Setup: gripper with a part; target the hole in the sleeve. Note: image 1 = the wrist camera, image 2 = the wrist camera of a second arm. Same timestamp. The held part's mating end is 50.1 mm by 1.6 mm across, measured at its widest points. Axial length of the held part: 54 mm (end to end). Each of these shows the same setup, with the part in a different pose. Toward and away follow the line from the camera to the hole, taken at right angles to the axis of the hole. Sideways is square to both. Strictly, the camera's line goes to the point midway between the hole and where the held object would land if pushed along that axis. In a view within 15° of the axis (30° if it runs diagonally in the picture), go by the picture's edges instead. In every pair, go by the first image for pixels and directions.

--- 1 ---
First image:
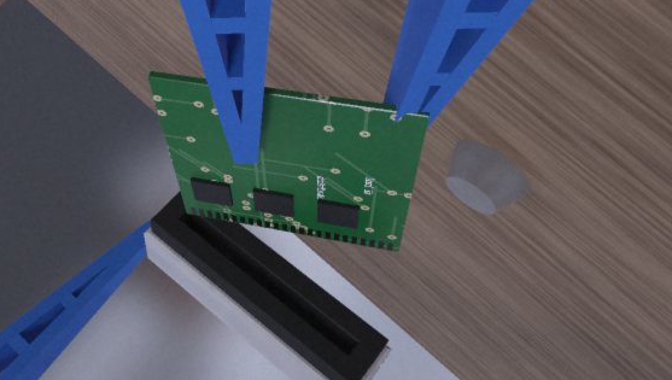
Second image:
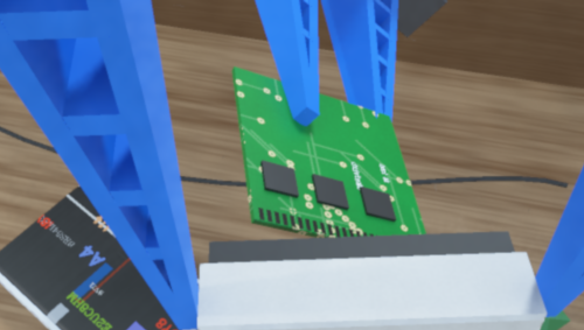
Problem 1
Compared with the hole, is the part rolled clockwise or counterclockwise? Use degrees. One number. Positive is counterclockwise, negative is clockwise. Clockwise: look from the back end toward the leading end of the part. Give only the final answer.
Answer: 27

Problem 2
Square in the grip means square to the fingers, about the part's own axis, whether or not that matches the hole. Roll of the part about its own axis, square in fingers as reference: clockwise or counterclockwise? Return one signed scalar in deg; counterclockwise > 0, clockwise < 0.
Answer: -15

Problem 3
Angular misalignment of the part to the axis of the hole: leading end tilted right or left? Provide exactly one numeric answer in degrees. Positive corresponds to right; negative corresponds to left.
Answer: 6

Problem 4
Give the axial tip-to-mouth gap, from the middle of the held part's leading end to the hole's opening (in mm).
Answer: 12.2 mm

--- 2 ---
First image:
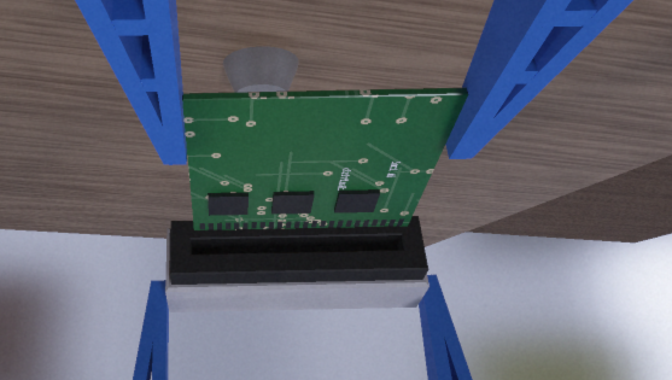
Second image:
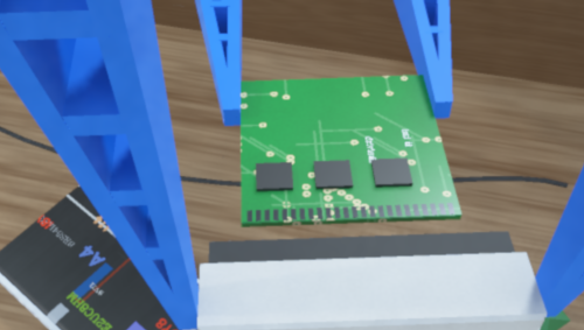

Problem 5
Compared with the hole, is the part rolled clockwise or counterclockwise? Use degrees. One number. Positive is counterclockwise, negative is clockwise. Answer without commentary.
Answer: 0

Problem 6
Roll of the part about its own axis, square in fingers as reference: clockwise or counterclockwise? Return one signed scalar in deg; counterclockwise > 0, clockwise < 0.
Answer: 0

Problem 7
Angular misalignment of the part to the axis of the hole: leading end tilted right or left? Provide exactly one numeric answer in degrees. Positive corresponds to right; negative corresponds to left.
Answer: 0

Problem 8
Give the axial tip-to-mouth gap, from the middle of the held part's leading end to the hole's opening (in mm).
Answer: 10.9 mm

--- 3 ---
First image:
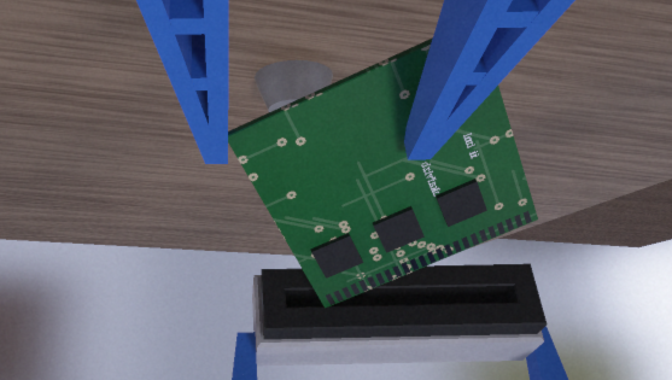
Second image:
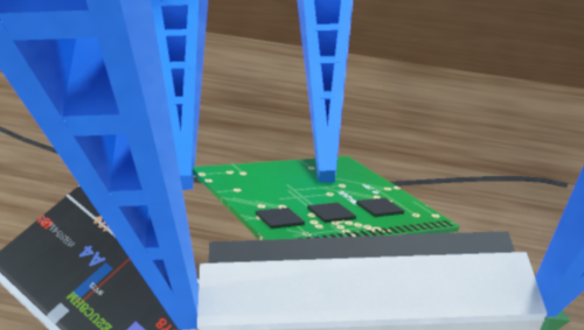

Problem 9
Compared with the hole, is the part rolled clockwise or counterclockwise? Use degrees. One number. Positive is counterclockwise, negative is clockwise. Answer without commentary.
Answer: 11

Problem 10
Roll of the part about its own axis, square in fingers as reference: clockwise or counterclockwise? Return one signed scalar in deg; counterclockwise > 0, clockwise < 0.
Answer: 7

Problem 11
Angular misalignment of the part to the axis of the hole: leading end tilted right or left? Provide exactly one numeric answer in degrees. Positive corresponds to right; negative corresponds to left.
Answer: 31

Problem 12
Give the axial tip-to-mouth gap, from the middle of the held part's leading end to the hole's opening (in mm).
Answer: 8.7 mm

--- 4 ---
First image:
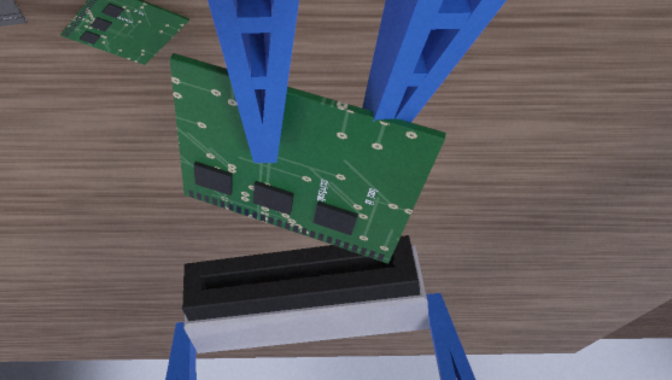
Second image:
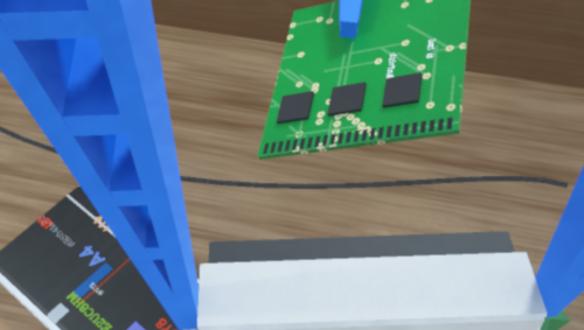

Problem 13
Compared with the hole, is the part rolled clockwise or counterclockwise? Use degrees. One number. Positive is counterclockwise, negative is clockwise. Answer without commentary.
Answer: -22

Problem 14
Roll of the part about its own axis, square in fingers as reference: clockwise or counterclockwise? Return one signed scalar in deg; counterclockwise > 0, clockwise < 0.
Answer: -22

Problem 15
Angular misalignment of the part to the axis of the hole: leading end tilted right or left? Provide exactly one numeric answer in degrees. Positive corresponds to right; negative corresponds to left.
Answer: -10

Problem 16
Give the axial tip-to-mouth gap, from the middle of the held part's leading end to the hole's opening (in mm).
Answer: 30.1 mm
